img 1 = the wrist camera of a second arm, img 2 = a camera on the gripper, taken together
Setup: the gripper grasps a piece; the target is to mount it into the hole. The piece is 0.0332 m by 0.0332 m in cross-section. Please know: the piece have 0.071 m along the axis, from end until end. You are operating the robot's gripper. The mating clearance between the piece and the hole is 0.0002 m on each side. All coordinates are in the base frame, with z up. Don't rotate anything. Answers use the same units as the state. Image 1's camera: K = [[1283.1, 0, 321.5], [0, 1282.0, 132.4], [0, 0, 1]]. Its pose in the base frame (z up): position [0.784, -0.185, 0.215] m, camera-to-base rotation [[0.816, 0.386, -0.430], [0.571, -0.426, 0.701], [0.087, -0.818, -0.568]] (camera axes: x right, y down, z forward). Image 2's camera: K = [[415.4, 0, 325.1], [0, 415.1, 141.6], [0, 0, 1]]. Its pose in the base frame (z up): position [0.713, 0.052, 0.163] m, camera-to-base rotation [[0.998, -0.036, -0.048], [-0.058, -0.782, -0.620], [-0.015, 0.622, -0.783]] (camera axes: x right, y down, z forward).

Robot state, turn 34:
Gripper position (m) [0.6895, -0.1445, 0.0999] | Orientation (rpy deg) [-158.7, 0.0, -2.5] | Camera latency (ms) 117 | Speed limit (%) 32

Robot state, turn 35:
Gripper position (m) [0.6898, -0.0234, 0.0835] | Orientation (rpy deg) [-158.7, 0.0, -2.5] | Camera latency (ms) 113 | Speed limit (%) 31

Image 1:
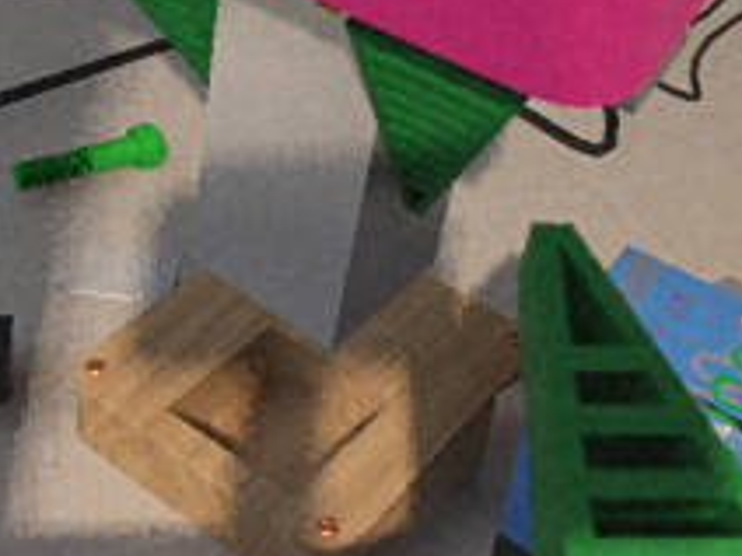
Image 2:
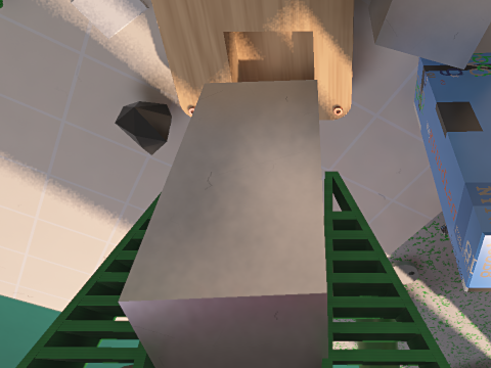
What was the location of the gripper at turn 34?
[0.6895, -0.1445, 0.0999]
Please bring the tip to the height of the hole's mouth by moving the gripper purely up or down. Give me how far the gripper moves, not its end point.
[0.0000, 0.0000, -0.0398]
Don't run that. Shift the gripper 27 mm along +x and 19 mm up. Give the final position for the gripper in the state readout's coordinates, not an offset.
[0.7168, -0.0234, 0.1025]
